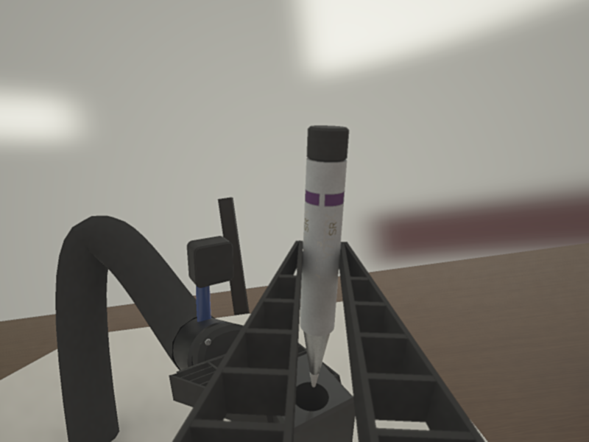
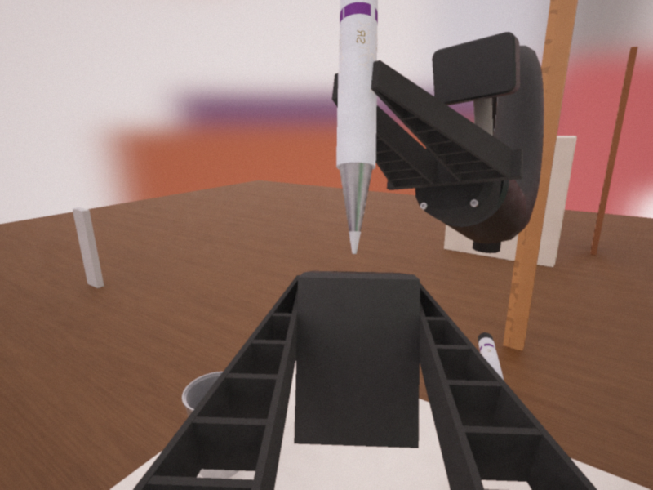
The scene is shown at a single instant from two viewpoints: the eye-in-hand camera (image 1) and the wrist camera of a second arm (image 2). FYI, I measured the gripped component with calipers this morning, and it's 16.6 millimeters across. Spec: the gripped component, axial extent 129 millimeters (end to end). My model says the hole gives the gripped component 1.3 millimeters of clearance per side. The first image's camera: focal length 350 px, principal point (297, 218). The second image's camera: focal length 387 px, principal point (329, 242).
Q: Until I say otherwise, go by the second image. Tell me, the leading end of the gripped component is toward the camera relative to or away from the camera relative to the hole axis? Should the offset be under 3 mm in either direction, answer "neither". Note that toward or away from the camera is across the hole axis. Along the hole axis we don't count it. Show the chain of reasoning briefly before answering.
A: The second image: leading end at (354, 253), hole at (355, 272)
The first image: leading end at (313, 385), hole at (310, 395)
Let g be the gap along the axis, d the offset away from the second image's camera, and s the offset to the right in the second image
s ≈ -0.6 mm
In the second image it looks 7.7 mm out along the axis: 1.0 g + 0.02 d = 7.7
In the first image it looks 4.8 mm out along the axis: 0.7 g - 0.59 d - 0.4 s = 4.8
Solving: g = 7.7 mm, d = 1.4 mm
Final answer: neither

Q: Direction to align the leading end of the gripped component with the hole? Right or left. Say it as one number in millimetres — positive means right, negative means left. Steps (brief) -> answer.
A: Leading end at (354, 253), hole at (355, 272)
Gap along the axis ≈ 7.6 mm
Pushed straight in, it lands at (354, 272)
Its miss has a component of 1.4 px left
Scale that way ≈ 2.4 px/mm
Offset = 1.4 / 2.4 = 0.6 mm
Final answer: 0.6
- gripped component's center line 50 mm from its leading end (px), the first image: (318, 301)
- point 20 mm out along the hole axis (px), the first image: (312, 364)
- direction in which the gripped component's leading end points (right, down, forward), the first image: [-0.03, 0.95, 0.32]
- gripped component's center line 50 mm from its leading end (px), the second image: (356, 136)
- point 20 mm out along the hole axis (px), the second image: (356, 224)
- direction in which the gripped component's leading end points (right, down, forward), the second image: [-0.02, 1.00, -0.06]
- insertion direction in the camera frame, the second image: [-0.02, 1.00, -0.06]
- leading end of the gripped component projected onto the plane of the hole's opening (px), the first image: (313, 397)
